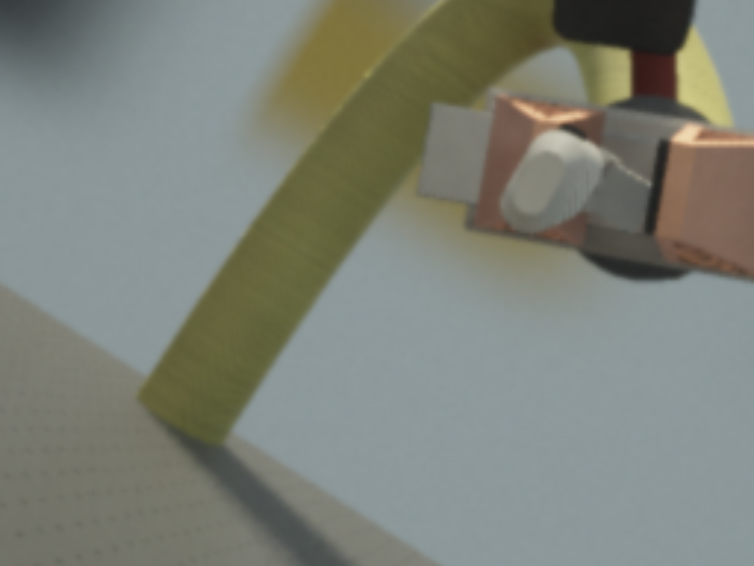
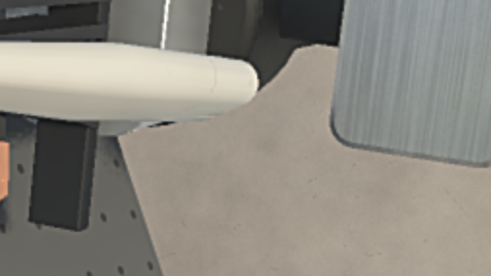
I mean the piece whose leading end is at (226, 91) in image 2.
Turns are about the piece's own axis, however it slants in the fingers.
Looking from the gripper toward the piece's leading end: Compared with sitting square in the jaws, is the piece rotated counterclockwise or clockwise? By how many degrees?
counterclockwise, 21 deg
